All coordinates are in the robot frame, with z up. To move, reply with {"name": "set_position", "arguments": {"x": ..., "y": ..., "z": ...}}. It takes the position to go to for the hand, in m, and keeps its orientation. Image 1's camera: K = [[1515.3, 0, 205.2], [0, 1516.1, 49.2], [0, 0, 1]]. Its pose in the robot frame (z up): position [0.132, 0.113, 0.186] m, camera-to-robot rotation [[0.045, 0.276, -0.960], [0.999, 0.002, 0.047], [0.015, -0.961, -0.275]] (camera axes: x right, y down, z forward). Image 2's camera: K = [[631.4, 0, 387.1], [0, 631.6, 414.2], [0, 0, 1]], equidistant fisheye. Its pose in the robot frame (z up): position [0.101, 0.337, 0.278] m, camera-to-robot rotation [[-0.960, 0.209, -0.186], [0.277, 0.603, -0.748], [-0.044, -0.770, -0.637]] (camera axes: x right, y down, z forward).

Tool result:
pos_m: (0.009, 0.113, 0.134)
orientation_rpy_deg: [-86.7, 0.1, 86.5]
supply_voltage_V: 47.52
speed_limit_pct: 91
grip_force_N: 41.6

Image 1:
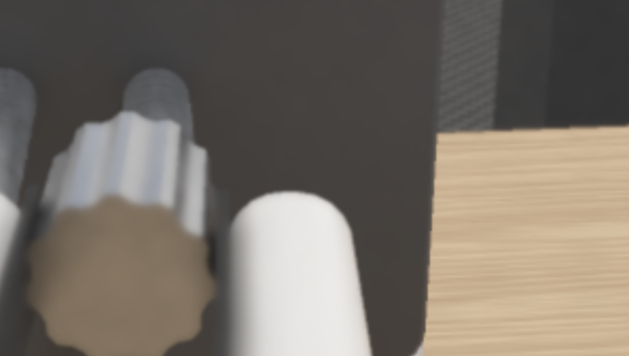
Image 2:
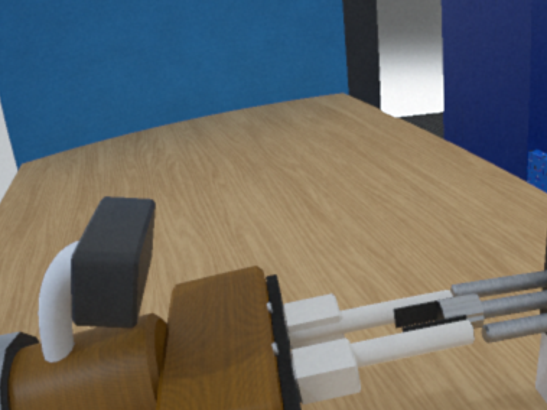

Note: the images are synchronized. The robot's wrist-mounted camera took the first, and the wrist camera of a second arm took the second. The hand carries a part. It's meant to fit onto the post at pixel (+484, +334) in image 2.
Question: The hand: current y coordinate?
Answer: 0.113

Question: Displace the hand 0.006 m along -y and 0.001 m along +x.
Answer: {"name": "set_position", "arguments": {"x": 0.010, "y": 0.107, "z": 0.134}}
